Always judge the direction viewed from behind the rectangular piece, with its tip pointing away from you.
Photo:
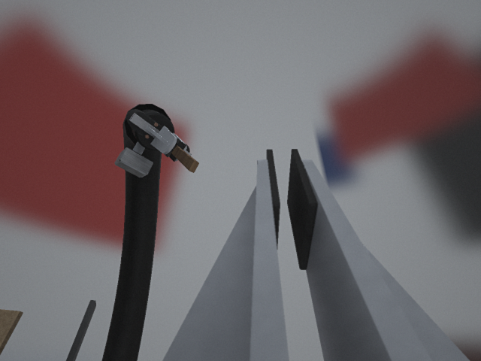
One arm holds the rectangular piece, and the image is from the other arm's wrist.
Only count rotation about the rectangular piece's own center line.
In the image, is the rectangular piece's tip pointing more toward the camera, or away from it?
toward
